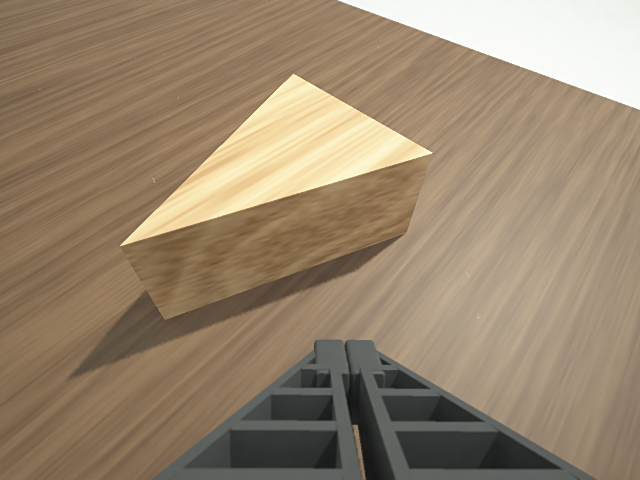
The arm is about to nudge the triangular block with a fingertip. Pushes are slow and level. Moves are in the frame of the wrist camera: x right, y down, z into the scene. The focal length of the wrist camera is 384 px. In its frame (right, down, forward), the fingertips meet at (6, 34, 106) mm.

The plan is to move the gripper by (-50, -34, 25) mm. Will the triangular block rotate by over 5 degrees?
Yes.

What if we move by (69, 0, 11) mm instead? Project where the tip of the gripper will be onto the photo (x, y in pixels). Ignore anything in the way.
(568, 351)

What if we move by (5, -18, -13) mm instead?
(366, 306)
